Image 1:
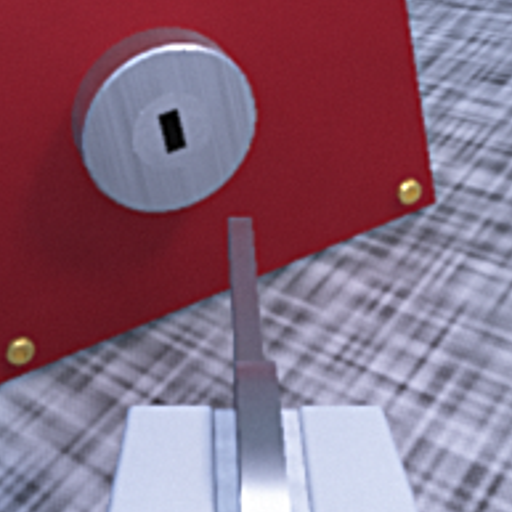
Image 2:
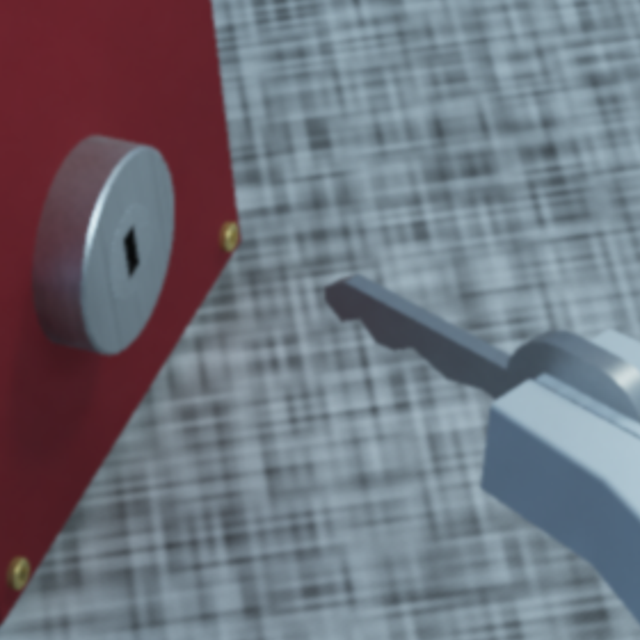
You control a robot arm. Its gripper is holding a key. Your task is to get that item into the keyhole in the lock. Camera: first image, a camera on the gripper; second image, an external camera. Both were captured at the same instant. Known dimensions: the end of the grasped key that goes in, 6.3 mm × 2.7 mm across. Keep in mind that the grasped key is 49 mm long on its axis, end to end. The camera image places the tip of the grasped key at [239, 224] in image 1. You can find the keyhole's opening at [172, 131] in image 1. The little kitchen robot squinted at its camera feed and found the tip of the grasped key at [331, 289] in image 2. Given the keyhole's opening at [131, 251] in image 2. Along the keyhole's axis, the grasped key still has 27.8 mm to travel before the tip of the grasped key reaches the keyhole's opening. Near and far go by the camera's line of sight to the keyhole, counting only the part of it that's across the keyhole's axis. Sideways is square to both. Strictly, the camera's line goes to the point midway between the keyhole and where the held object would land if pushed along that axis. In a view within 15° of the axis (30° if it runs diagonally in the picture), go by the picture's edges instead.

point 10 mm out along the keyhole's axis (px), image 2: [202, 267]
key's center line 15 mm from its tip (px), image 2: [423, 339]
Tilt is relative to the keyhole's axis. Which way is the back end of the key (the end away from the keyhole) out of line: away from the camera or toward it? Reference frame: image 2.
Toward it
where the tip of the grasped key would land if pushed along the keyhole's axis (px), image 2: [129, 244]
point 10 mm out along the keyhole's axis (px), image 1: [194, 163]
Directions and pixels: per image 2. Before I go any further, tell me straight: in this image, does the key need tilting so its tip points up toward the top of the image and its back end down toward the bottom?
No
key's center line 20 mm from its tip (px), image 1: [246, 343]
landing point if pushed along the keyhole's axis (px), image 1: [169, 124]
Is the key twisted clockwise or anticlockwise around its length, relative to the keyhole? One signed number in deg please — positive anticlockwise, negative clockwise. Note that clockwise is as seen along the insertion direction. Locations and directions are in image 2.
-11.5
